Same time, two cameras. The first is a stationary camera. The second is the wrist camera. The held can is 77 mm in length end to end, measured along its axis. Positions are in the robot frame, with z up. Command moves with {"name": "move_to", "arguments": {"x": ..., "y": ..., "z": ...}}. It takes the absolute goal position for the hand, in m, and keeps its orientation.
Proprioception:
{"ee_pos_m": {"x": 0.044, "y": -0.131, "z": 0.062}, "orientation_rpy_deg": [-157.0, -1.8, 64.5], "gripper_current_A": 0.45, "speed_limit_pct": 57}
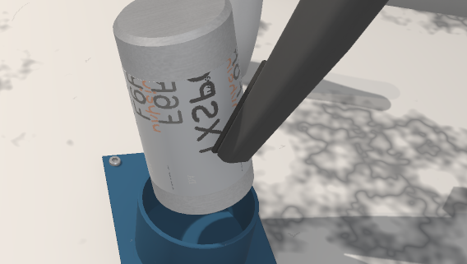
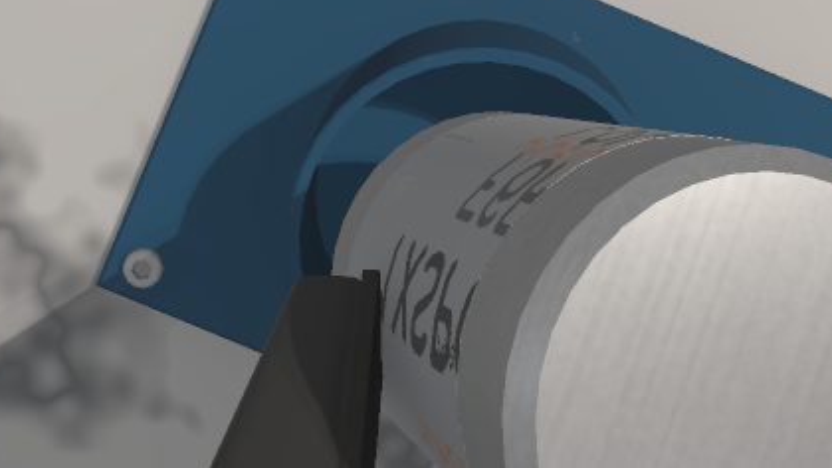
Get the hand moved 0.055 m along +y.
{"name": "move_to", "arguments": {"x": 0.044, "y": -0.076, "z": 0.062}}
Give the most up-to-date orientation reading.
[-157.0, -1.8, 64.5]
